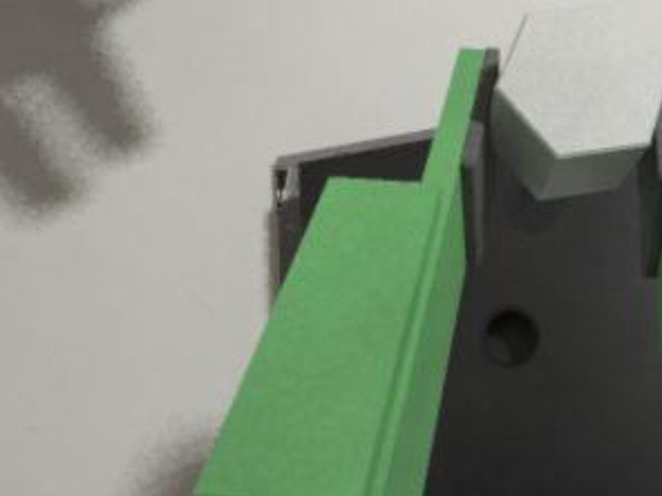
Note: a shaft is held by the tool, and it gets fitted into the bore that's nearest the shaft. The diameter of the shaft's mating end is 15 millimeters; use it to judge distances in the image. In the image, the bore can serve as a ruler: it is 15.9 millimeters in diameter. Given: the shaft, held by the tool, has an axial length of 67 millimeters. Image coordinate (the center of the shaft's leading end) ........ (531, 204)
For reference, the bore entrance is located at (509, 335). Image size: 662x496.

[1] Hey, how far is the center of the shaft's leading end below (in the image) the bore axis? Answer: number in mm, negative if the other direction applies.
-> -17.8
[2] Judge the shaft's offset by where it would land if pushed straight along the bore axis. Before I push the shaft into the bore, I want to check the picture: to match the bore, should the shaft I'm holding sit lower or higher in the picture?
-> lower
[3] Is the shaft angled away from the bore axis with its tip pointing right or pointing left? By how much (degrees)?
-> 8 degrees left
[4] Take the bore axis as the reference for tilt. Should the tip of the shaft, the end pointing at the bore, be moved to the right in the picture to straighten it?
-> Yes
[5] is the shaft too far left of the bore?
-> no
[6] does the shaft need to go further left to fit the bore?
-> yes
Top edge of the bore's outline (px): (510, 309)
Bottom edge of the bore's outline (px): (508, 363)
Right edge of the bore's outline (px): (534, 335)
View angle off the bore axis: 9 degrees
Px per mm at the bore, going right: 3.2
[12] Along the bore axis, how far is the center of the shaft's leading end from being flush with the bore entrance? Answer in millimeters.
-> Can't tell exactly from nearly end-on: roughly 63 to 88 mm. A look from the side would settle it.
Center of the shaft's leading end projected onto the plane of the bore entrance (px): (536, 277)
